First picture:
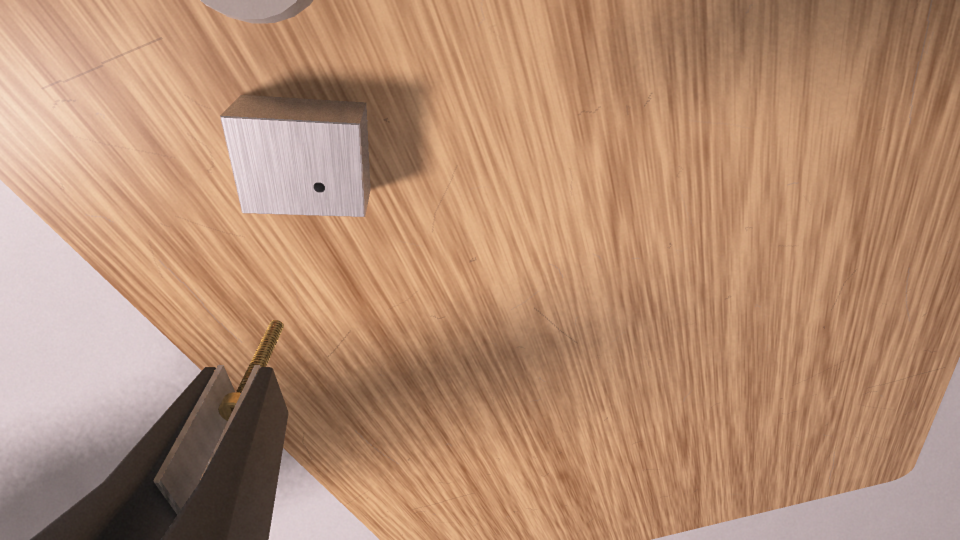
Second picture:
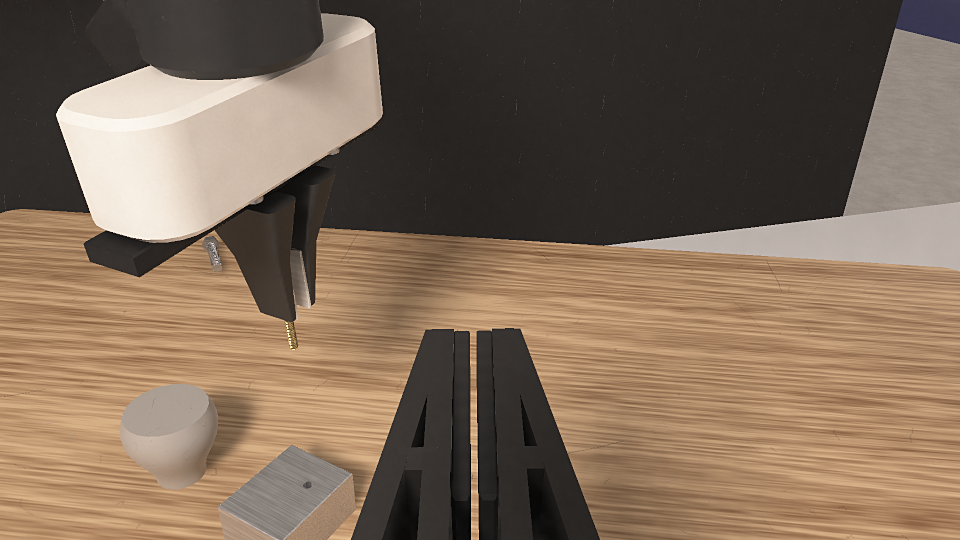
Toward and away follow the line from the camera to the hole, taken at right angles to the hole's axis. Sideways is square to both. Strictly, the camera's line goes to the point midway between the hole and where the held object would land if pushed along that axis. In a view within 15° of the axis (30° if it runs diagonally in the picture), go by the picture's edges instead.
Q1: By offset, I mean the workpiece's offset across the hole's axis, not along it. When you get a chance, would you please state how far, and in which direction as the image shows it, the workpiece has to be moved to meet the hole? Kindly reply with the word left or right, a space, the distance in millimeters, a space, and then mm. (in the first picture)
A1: left 1.9 mm

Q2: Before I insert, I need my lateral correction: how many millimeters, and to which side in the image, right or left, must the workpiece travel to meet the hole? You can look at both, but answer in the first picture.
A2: 1.9 mm, left

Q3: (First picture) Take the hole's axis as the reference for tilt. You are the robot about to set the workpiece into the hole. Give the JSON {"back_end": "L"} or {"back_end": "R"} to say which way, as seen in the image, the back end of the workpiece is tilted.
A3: {"back_end": "L"}

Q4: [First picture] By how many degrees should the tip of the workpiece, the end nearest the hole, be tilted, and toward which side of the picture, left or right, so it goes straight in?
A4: 4° to the left

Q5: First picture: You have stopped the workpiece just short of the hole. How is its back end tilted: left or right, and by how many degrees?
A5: Left, 4°
